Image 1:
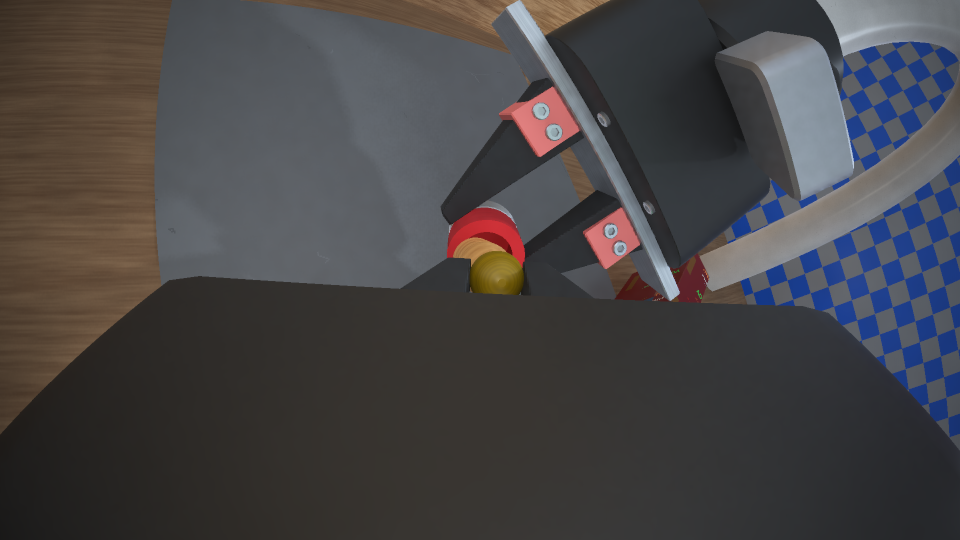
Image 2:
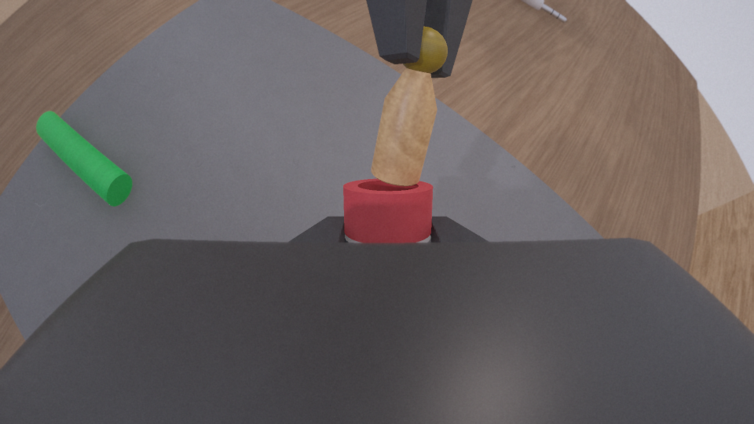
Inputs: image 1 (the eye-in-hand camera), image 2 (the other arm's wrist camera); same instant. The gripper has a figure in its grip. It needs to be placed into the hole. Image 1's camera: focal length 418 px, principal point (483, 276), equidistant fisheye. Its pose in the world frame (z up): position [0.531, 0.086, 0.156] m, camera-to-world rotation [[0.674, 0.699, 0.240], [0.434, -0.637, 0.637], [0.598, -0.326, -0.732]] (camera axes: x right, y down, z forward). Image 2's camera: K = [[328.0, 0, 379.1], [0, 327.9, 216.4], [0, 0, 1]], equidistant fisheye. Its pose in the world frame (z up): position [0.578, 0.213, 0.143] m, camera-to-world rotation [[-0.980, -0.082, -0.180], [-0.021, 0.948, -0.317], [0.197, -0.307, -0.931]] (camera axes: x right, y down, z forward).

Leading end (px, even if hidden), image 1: (475, 259)
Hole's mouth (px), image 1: (486, 257)
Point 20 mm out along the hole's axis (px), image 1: (490, 285)
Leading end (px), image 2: (394, 175)
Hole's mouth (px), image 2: (388, 185)
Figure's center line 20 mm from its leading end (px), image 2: (409, 109)
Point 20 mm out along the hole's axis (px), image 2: (388, 113)
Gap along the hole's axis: 2.2 mm
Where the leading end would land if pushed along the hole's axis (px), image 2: (394, 183)
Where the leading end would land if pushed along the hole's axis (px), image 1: (474, 257)
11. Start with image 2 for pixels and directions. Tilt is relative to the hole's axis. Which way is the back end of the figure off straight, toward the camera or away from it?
Toward the camera, by 14°.
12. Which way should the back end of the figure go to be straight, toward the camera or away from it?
Away from the camera, by 14°.
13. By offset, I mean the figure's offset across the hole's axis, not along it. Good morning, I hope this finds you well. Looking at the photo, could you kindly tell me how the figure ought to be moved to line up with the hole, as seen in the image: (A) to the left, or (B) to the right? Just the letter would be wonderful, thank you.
A
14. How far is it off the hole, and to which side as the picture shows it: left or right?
1.9 mm to the right
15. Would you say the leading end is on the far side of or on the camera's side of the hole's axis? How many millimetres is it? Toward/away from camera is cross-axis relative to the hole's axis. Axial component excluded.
3.1 mm to the far side
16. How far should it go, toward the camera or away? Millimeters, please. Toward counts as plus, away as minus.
+3.1 mm
